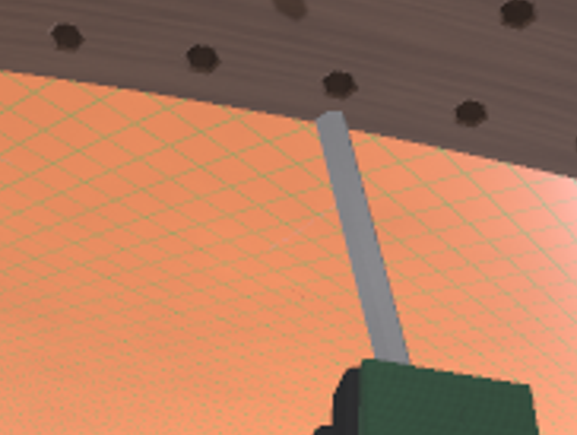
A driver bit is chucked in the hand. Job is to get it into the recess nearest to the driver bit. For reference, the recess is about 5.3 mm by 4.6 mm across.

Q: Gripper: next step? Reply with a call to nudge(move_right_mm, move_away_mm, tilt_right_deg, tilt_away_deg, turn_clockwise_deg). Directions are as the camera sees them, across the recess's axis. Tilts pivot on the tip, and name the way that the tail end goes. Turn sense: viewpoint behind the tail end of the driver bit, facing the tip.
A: nudge(0.9, -0.2, -16, -14, -2)
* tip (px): (329,118)
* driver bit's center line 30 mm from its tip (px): (376,297)
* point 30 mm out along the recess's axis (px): (328,227)
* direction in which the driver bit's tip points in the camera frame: [-0.24, -0.92, 0.31]
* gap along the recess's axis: 8 mm
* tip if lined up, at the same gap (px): (336,117)
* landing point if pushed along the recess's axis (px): (332,85)
